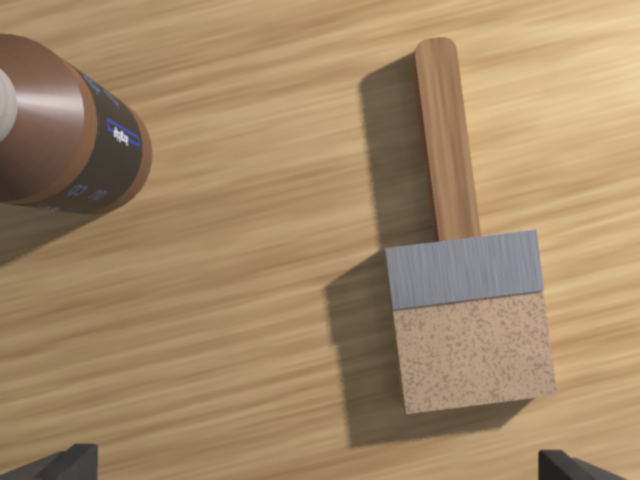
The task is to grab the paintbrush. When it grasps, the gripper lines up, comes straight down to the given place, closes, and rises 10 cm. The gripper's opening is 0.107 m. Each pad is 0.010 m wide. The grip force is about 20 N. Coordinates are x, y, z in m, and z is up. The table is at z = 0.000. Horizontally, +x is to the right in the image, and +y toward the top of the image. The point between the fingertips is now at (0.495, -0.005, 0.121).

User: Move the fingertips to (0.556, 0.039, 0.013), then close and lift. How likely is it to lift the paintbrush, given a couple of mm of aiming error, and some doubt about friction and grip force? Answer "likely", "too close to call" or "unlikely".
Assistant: too close to call

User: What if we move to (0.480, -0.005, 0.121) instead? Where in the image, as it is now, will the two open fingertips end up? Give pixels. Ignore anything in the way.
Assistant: (35, 469) and (474, 475)
